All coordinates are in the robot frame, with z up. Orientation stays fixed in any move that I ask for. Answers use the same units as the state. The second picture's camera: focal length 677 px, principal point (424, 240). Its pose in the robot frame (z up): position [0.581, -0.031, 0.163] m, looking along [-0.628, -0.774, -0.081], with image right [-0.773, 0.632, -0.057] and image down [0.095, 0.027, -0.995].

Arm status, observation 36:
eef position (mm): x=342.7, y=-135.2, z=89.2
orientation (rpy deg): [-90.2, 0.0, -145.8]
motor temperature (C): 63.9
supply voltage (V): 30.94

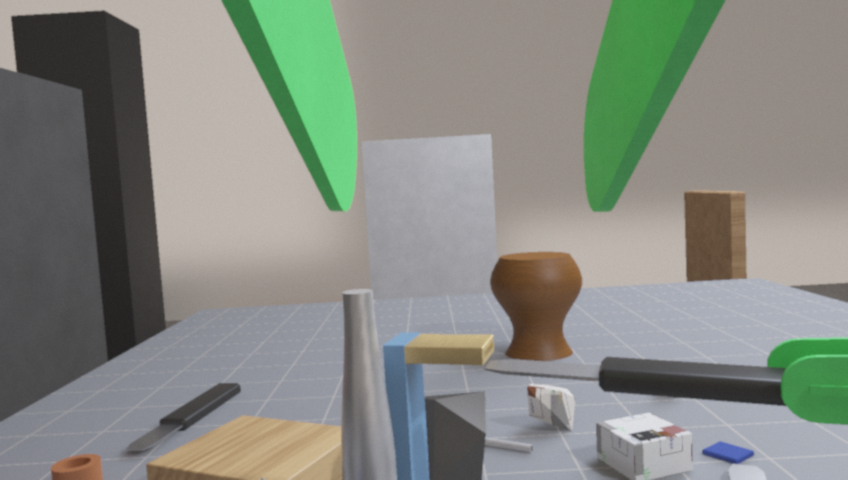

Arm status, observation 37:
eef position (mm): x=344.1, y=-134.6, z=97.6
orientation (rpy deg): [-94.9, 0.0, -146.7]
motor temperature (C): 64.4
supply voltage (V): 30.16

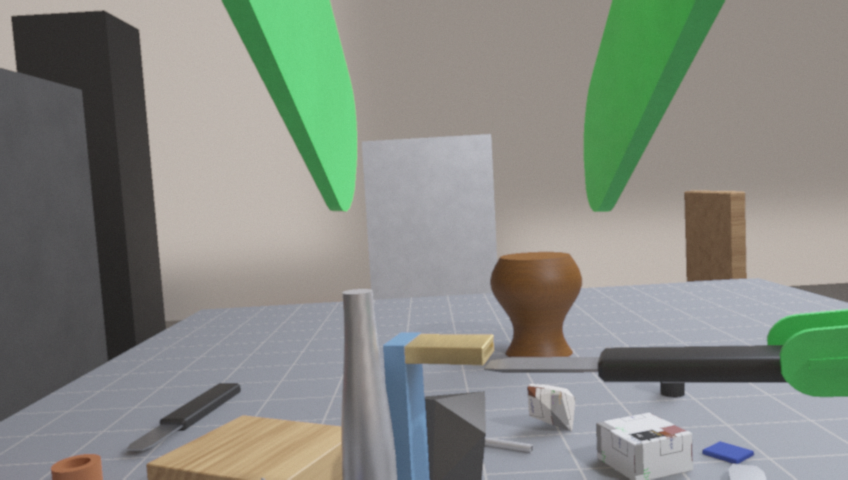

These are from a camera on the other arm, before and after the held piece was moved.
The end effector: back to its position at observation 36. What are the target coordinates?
x=342.7, y=-135.2, z=89.2
